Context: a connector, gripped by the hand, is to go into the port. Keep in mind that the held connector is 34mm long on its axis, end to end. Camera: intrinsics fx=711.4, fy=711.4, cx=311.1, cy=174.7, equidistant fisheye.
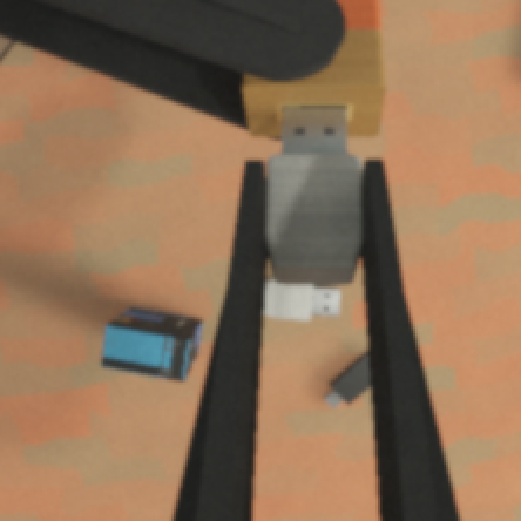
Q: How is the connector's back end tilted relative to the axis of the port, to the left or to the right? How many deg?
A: 0°
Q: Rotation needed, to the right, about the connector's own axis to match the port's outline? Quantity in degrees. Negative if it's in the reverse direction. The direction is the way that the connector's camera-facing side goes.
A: 0
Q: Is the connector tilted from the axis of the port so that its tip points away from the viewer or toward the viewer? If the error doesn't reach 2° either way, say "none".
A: away
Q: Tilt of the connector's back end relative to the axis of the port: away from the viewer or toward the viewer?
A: toward
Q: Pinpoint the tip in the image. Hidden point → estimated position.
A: (314, 114)
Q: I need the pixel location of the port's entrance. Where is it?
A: (314, 112)
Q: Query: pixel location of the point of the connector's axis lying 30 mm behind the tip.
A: (314, 256)
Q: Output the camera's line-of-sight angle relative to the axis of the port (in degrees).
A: 57°
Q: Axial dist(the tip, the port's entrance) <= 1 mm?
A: yes
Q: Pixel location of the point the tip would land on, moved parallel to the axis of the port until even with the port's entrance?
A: (314, 112)
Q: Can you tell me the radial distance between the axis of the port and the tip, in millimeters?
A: 0.1 mm
